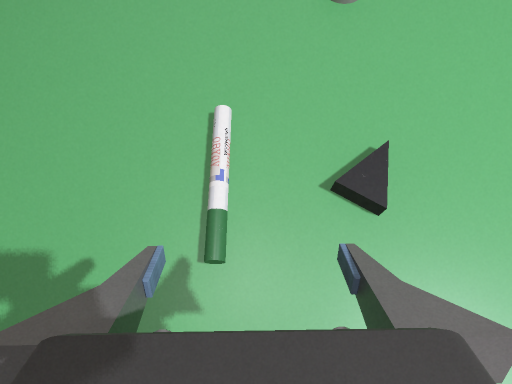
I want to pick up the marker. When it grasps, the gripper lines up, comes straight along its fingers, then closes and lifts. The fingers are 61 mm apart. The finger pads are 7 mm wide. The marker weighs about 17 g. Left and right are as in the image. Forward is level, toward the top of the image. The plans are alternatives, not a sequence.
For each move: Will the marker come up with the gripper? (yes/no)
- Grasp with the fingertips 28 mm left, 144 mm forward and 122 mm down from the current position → yes
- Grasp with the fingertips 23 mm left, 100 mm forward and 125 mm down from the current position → yes
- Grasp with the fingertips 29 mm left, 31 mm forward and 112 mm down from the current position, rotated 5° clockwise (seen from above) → no
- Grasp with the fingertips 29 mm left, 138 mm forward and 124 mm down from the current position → yes
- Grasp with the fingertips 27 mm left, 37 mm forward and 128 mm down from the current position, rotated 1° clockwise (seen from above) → yes
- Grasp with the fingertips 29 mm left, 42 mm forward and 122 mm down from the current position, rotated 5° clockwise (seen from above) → yes
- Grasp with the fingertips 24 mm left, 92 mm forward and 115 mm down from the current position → no
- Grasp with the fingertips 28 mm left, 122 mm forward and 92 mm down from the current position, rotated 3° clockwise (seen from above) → no
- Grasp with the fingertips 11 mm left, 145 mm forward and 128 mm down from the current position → yes
